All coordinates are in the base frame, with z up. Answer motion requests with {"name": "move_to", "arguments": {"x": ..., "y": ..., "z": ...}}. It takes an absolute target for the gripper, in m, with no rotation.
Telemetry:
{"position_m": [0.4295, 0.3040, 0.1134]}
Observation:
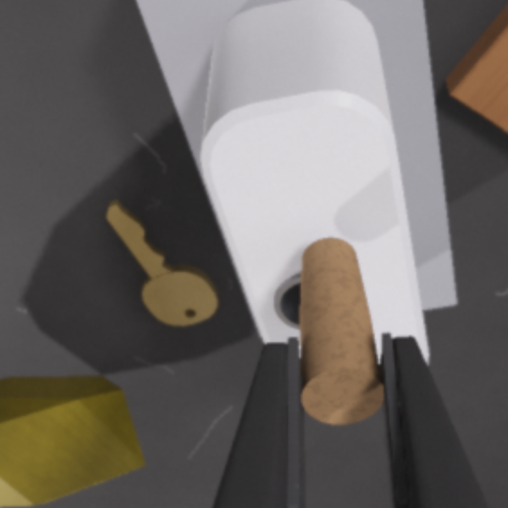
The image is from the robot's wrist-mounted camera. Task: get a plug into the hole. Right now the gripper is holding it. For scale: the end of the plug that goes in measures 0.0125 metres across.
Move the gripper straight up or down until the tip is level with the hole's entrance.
{"name": "move_to", "arguments": {"x": 0.4295, "y": 0.3040, "z": 0.1101}}
